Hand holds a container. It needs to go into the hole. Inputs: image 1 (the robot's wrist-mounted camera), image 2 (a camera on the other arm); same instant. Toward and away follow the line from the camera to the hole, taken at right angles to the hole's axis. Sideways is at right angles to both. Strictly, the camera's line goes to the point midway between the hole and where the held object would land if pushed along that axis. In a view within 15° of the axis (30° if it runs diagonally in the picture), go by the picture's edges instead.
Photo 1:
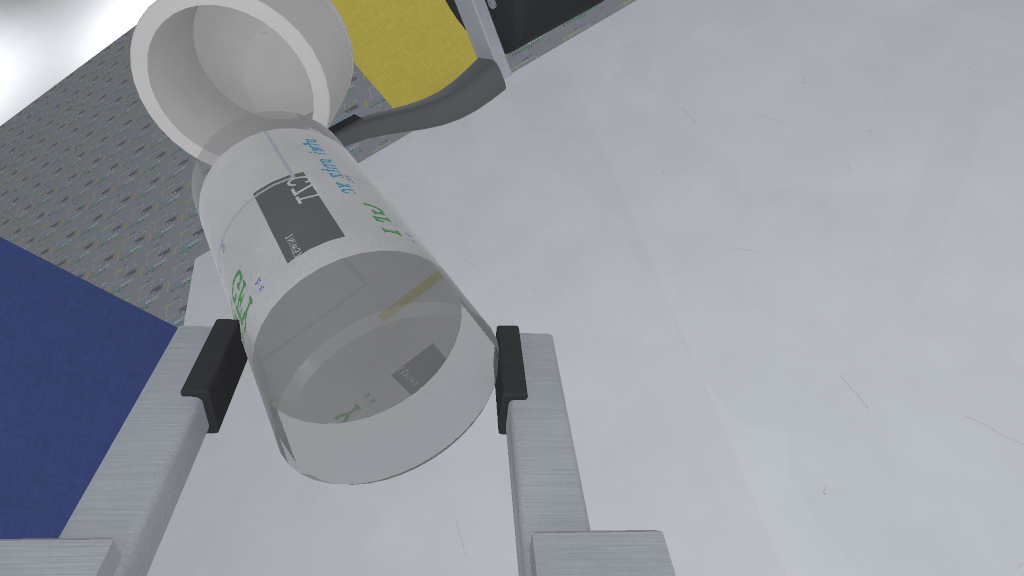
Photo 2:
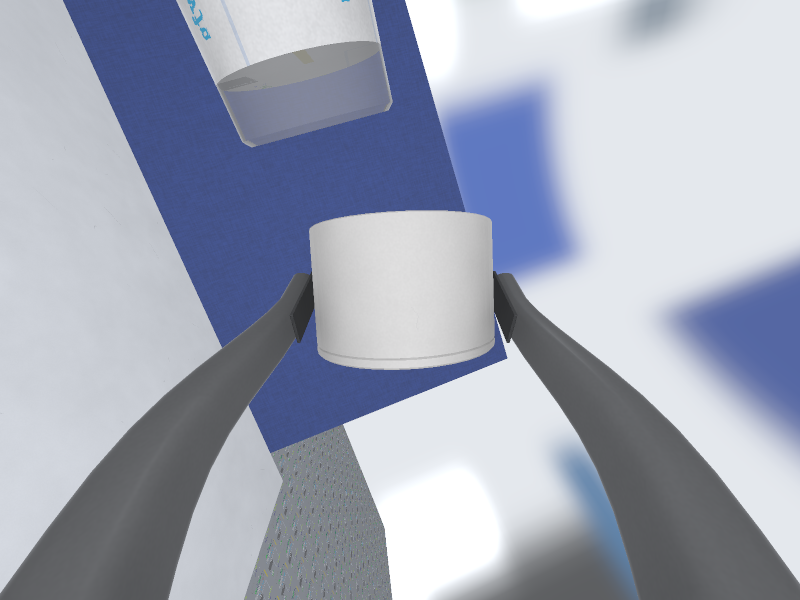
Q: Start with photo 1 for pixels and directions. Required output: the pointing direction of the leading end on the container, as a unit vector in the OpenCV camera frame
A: [-0.50, -0.54, 0.67]

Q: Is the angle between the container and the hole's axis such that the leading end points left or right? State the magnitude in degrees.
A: Left, 21 degrees

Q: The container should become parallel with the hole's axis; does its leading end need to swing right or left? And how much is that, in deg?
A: Right, 21 degrees

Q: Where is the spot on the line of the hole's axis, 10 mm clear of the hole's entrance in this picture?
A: (222, 100)

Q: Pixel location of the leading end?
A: (275, 183)

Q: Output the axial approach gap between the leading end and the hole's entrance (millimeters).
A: 34.5 mm

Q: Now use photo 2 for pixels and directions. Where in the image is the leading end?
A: (321, 128)

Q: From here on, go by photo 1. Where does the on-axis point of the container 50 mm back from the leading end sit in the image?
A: (317, 256)

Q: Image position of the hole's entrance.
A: (232, 90)

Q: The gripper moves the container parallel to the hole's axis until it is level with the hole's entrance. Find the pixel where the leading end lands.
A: (301, 140)

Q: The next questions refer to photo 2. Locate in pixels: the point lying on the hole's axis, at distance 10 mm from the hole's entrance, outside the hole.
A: (399, 203)

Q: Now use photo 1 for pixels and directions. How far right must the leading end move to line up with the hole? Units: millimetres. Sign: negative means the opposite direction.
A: -29.3

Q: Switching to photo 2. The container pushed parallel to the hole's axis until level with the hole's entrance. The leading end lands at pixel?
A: (328, 227)

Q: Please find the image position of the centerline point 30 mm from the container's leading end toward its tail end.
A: (285, 17)

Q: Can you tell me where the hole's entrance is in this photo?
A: (400, 228)
